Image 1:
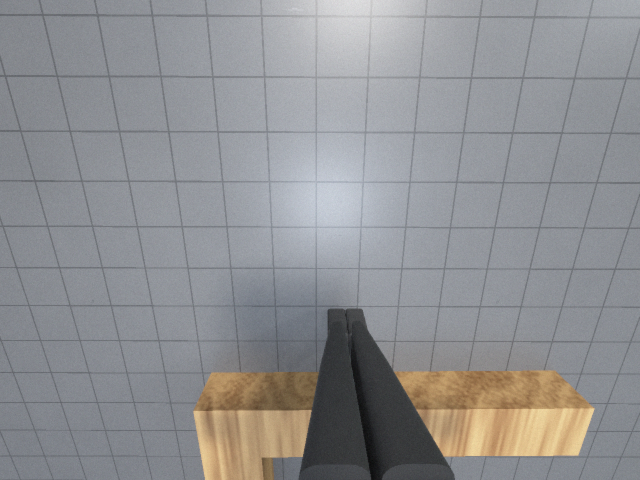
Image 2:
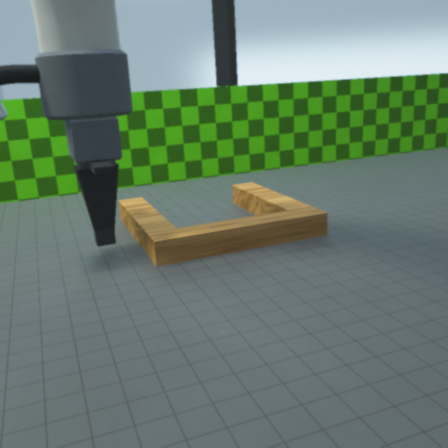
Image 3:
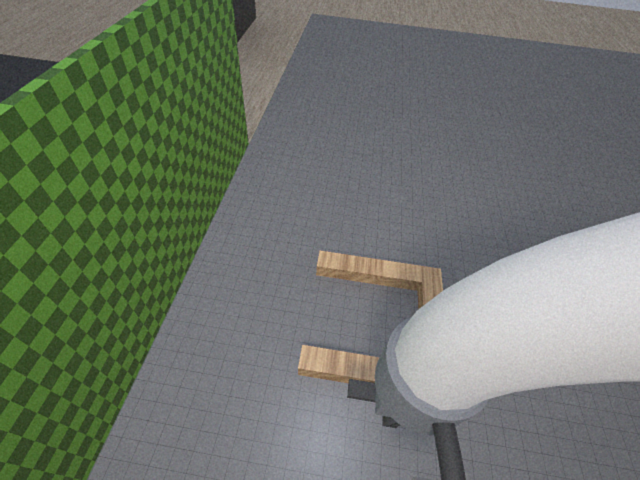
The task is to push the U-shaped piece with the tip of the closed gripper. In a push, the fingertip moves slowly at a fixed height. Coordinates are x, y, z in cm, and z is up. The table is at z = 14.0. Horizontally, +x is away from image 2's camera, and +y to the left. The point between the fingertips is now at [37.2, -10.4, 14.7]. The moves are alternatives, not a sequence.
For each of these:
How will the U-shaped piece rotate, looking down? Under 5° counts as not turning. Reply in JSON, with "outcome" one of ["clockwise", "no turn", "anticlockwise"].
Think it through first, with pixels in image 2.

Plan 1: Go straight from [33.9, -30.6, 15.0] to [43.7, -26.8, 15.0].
Center of mass: [219, 220]
Path: [341, 240] to [281, 212]
Looking along the push, its line passes 6.6 cm right of the center of mass.
Pushing on the right turns it counterclockwise.
Answer: {"outcome": "anticlockwise"}

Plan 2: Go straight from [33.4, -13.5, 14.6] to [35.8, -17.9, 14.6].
Center of mass: [219, 220]
Path: [132, 258] to [188, 245]
Looking along the push, its line passes 3.7 cm right of the center of mass.
Pushing on the right turns it counterclockwise.
Answer: {"outcome": "anticlockwise"}

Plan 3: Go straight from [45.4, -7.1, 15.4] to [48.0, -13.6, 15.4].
Center of mass: [219, 220]
Path: [92, 213] to [156, 204]
Looking along the push, its line passes 8.6 cm left of the center of mass.
Pushing on the left turns it clockwise.
Answer: {"outcome": "clockwise"}

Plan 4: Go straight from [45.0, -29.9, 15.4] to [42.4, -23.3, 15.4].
Center of mass: [219, 220]
Path: [310, 203] to [247, 213]
Looking along the push, its line passes 0.2 cm left of the center of mass.
That leaves almost no lever to turn it.
Answer: {"outcome": "no turn"}

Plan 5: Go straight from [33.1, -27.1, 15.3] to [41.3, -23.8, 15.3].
Center of mass: [219, 220]
Path: [299, 242] to [253, 217]
Looking along the push, its line passes 2.9 cm right of the center of mass.
Pushing on the right turns it counterclockwise.
Answer: {"outcome": "anticlockwise"}

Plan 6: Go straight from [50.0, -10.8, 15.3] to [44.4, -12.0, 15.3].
Center of mass: [219, 220]
Path: [134, 202] to [136, 215]
Looking along the push, its line passes 7.8 cm right of the center of mass.
Pushing on the right turns it counterclockwise.
Answer: {"outcome": "anticlockwise"}

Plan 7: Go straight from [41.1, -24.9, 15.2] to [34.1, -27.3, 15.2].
Center of mass: [219, 220]
Path: [264, 217] to [299, 239]
Looking along the push, its line passes 4.0 cm left of the center of mass.
Pushing on the left turns it clockwise.
Answer: {"outcome": "clockwise"}

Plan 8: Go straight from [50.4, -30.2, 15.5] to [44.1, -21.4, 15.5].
Center of mass: [219, 220]
Path: [304, 190] to [227, 208]
Looking along the push, its line passes 1.7 cm right of the center of mass.
Pushing on the right turns it counterclockwise.
Answer: {"outcome": "anticlockwise"}
